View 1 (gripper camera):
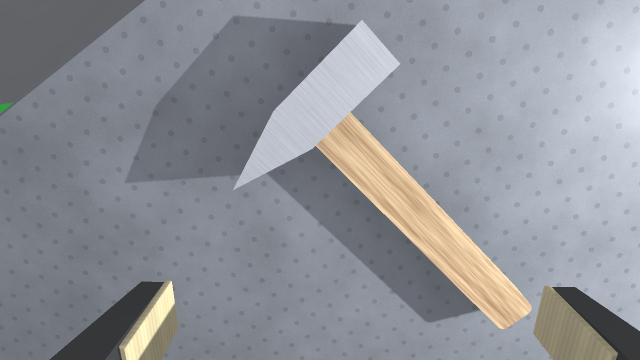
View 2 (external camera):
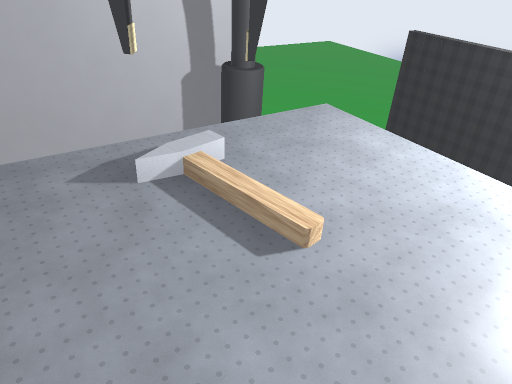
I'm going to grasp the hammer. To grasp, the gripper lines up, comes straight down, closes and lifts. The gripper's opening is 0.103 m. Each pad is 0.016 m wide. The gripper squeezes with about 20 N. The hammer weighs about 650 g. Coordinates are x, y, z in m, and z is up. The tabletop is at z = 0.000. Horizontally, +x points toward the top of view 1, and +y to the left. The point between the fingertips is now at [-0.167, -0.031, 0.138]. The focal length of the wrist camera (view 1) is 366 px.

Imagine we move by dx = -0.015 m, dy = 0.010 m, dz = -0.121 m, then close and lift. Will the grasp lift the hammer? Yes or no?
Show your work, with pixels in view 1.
Open fingertips: [237, 199] and [406, 201]
Their height above the table: 0.017 m
Way in: a finger hits the hammer at [407, 216].
Answer: No

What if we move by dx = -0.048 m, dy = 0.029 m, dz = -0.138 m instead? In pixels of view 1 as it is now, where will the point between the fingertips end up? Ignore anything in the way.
[294, 235]

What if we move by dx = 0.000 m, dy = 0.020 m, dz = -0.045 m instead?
[297, 234]
